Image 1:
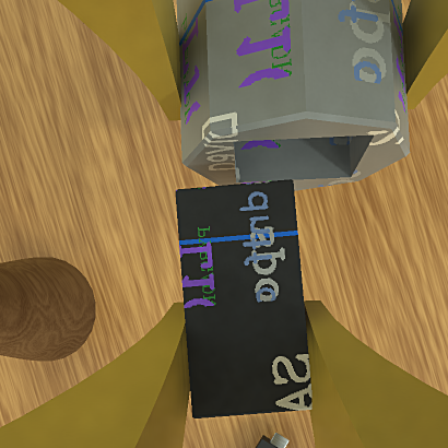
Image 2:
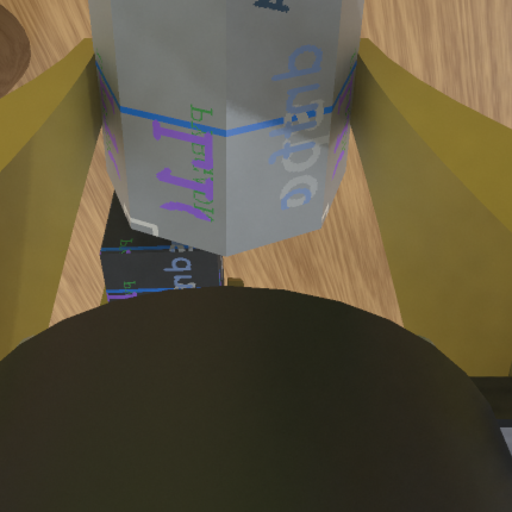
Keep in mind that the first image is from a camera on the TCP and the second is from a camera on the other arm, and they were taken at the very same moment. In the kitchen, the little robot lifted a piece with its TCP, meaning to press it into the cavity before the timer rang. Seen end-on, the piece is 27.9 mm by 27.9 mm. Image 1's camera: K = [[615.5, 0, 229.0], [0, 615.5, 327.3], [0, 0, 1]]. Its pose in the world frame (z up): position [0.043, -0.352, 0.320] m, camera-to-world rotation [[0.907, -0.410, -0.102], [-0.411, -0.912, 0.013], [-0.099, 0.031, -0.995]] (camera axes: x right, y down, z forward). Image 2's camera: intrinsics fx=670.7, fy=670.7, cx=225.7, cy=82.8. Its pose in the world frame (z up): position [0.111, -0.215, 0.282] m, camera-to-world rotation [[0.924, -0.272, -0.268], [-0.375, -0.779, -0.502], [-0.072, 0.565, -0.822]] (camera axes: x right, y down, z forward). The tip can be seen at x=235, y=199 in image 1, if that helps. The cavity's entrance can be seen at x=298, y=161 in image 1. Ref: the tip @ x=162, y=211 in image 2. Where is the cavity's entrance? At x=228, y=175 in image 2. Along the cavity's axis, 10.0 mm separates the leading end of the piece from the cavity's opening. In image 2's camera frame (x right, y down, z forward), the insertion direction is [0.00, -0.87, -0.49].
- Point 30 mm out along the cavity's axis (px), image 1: x=303, y=275
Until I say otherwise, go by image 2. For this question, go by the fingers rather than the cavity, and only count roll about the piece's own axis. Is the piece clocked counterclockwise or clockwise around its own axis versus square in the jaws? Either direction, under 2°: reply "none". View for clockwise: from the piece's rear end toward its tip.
none
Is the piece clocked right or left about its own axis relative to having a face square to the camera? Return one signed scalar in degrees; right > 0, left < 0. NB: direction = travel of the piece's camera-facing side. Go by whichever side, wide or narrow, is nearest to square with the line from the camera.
-9
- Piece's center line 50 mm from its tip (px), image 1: x=251, y=393
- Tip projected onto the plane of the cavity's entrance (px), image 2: x=160, y=180
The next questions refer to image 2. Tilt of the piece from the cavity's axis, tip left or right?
Left
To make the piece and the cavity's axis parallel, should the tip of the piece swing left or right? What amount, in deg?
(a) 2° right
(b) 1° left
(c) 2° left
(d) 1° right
a
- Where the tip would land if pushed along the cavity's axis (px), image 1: x=233, y=161
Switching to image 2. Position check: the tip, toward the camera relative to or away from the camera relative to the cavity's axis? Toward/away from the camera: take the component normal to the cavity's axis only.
Toward
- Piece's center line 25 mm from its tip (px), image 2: x=170, y=282
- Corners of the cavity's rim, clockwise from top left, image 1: x=233, y=141, x=374, y=134, x=350, y=177, x=236, y=182
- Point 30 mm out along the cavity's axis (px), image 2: x=228, y=263
